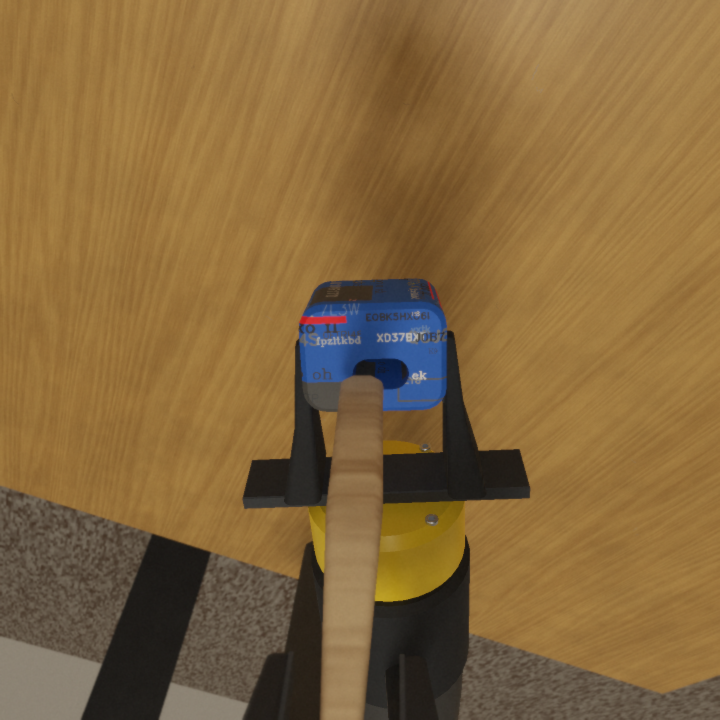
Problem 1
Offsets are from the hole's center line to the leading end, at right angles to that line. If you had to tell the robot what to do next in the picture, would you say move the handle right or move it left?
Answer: I'd say move it right.
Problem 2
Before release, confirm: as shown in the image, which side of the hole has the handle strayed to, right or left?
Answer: Left
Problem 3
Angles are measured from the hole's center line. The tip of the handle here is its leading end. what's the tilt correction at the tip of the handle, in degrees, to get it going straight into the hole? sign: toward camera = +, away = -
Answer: -9°
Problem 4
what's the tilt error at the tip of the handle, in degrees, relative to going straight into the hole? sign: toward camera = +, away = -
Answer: +9°
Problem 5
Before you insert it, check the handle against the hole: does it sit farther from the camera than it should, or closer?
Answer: Farther
